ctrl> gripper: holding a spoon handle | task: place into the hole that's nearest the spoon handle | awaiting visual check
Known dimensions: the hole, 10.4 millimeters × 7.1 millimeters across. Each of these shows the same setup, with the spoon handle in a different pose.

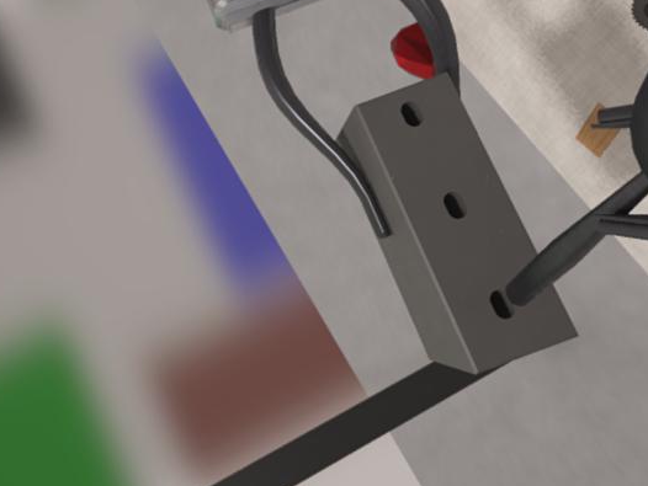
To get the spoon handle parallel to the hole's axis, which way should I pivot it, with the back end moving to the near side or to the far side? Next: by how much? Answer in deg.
Far side, 5.9°
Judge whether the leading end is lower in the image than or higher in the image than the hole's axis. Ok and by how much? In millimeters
Higher, 2.3 mm
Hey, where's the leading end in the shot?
[512, 297]
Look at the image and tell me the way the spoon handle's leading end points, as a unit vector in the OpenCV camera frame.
[0.17, 0.45, 0.88]
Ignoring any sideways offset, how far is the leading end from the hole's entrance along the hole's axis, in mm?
8.9 mm

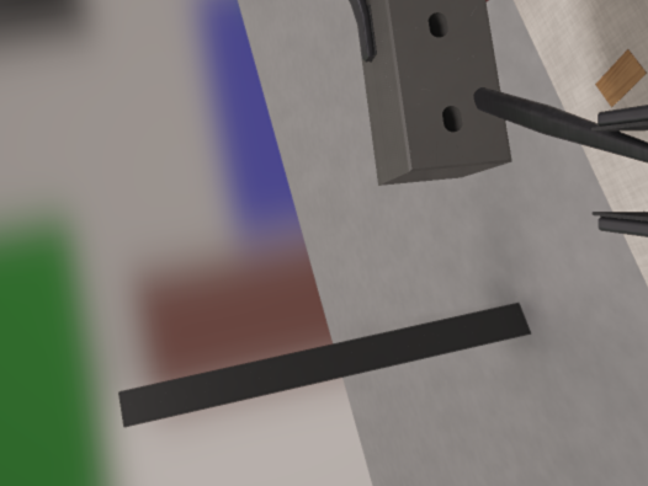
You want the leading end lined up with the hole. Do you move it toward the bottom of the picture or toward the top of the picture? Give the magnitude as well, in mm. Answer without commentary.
Down, 3.3 mm
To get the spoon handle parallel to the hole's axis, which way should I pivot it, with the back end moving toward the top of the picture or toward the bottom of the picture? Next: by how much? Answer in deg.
Up, 21.9°
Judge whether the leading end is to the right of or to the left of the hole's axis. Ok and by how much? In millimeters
Right, 2.4 mm
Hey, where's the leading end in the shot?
[478, 97]
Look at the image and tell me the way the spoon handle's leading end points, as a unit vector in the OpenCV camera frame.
[0.06, -0.25, 0.97]
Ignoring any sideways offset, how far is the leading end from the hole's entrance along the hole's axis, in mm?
19.5 mm

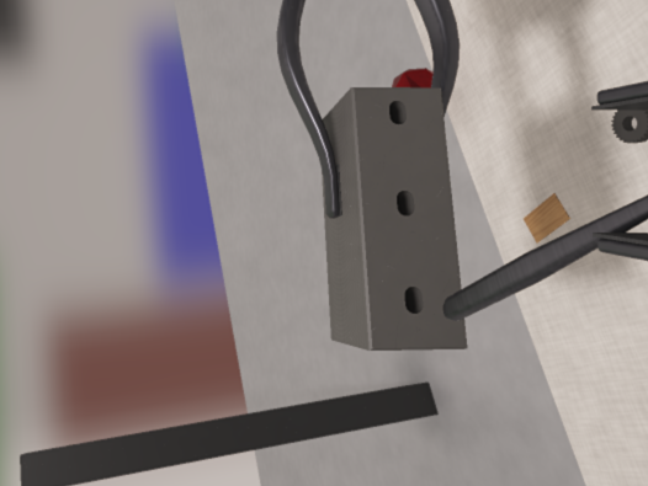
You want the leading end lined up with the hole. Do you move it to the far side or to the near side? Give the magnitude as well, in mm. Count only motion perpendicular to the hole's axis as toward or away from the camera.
0.0 mm
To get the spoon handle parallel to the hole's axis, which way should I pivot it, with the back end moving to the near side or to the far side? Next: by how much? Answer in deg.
Near side, 3.0°
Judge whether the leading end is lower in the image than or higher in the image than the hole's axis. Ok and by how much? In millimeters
Lower, 3.6 mm
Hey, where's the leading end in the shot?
[447, 311]
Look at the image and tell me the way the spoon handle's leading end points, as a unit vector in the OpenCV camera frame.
[-0.12, 0.47, 0.87]
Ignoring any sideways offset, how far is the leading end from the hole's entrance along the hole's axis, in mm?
27.4 mm

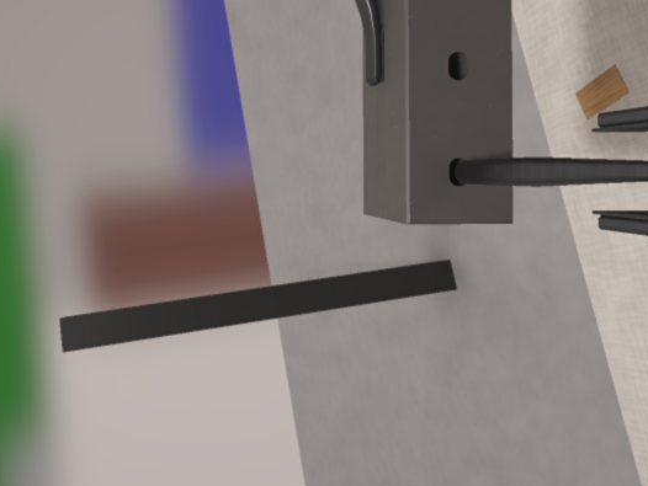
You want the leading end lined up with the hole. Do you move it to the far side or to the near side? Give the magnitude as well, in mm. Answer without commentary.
0.0 mm
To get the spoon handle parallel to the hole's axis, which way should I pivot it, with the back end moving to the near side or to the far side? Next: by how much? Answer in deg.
0.0°
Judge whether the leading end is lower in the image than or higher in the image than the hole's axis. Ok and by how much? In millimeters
0.0 mm
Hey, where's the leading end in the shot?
[459, 172]
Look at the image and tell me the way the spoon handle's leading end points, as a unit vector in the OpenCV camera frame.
[-0.01, 0.00, 1.00]
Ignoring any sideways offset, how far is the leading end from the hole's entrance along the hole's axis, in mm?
0.1 mm

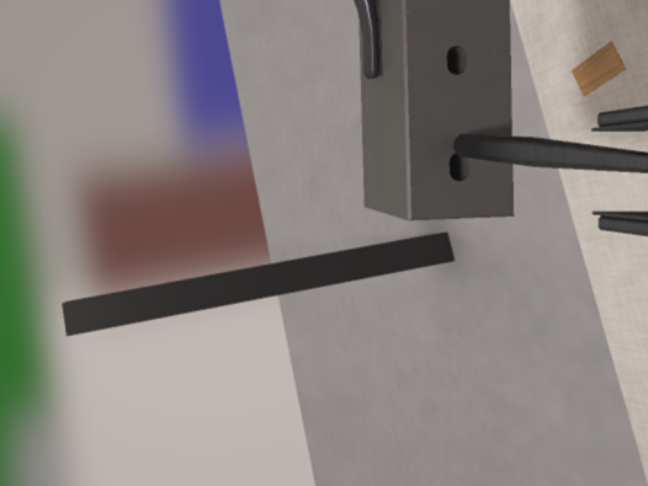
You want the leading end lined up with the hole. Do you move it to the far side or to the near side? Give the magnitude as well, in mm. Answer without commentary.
Far side, 0.9 mm
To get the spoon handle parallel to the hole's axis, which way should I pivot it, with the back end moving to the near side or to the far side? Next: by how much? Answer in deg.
Near side, 0.1°
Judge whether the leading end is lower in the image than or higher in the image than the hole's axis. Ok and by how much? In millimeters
Higher, 7.9 mm
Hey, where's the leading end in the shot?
[457, 144]
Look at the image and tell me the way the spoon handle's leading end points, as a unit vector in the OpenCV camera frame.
[-0.02, -0.09, 1.00]
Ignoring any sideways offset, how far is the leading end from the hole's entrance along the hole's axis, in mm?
0.3 mm

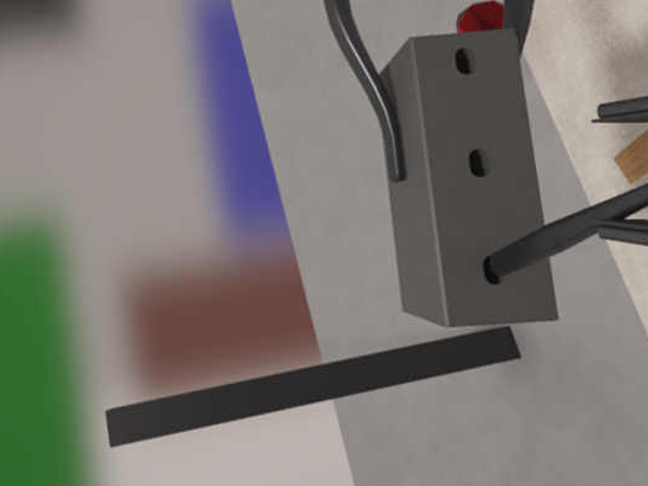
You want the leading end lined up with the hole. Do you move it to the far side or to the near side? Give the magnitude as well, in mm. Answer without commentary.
Near side, 0.1 mm
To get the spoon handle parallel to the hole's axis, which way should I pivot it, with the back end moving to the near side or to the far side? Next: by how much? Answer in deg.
Far side, 4.9°
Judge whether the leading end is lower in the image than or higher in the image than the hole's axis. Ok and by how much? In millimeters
Higher, 1.4 mm
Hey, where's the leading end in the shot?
[495, 265]
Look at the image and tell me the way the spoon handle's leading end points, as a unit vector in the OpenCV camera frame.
[0.13, 0.32, 0.94]
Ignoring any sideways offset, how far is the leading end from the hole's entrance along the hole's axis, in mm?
0.7 mm

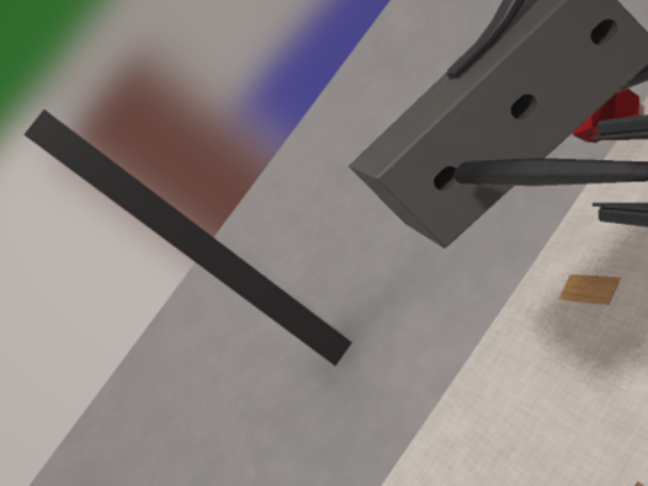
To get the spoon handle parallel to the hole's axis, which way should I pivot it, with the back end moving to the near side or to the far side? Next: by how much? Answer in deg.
Near side, 2.3°
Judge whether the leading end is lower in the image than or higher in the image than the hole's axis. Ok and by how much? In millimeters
Higher, 3.3 mm
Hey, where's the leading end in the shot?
[459, 172]
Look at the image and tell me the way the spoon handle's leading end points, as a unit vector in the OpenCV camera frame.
[-0.01, 0.00, 1.00]
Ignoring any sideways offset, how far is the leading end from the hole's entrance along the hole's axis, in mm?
11.1 mm

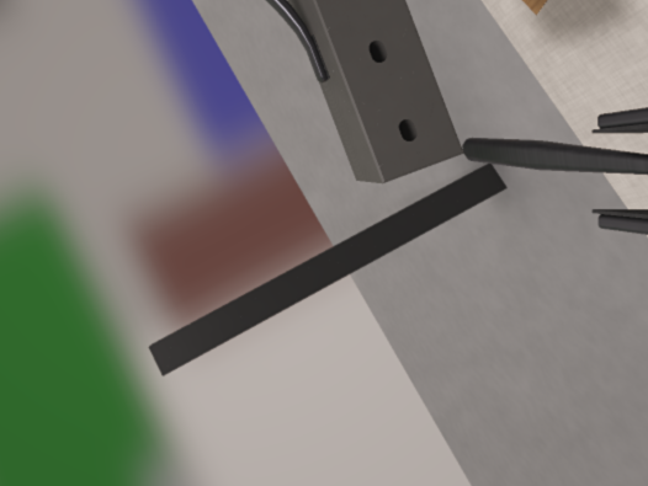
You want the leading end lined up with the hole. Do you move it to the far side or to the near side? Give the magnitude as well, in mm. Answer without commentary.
Near side, 2.5 mm
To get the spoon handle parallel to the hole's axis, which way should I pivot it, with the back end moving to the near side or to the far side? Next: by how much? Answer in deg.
Near side, 0.2°
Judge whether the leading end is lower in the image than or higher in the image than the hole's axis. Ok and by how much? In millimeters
Lower, 10.4 mm
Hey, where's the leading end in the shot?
[467, 148]
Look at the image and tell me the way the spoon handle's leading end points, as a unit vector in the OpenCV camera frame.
[0.03, -0.08, 1.00]
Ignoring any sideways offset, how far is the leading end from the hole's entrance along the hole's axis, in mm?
54.2 mm
